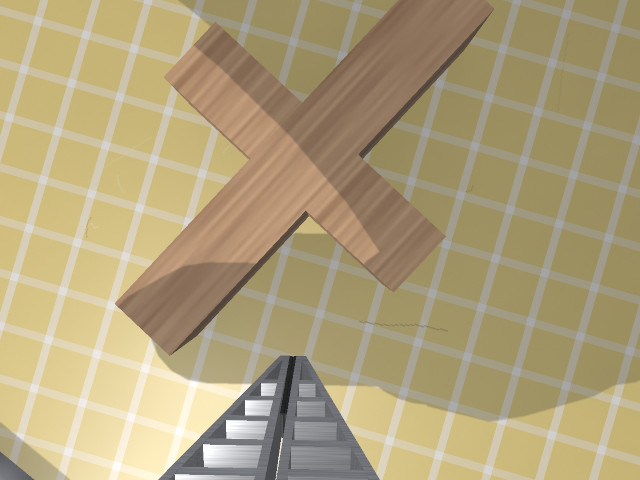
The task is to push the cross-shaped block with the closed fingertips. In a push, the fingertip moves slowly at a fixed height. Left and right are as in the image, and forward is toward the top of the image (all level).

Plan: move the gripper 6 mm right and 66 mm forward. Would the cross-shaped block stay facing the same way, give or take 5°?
Yes

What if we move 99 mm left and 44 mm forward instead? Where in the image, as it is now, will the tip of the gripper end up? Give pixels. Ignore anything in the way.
(9, 238)
